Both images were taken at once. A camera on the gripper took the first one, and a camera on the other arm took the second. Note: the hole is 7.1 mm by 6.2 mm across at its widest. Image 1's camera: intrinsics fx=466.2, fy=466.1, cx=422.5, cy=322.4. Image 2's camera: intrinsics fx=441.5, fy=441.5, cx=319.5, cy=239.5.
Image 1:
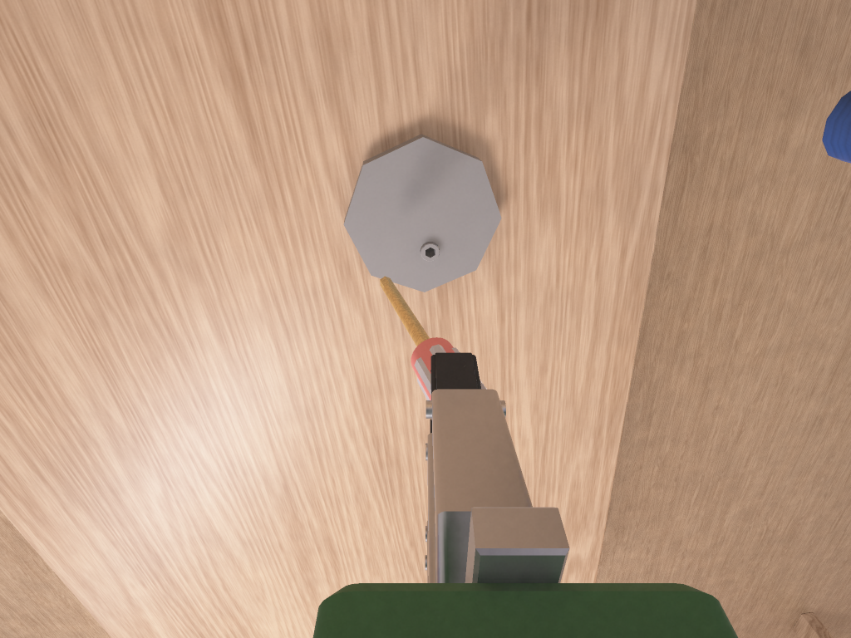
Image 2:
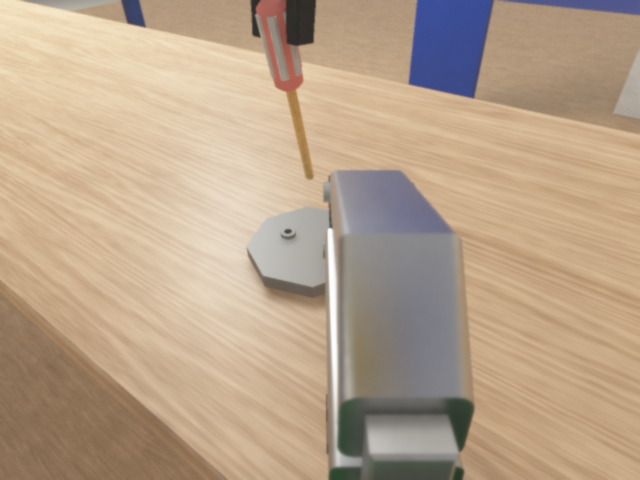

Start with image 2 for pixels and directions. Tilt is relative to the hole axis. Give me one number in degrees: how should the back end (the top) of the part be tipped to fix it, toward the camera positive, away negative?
-10°
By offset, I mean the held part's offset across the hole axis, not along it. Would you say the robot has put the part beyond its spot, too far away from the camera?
Yes
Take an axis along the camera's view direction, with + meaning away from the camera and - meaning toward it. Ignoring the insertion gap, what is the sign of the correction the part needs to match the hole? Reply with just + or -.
-
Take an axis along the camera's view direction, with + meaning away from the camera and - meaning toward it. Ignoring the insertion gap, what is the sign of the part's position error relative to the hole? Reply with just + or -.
+
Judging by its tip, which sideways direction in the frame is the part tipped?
Right
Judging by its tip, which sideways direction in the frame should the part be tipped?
Left
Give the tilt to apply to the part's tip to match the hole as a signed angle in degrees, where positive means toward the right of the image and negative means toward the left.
-8°
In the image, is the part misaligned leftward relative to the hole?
No
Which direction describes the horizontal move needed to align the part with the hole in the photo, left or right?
Left
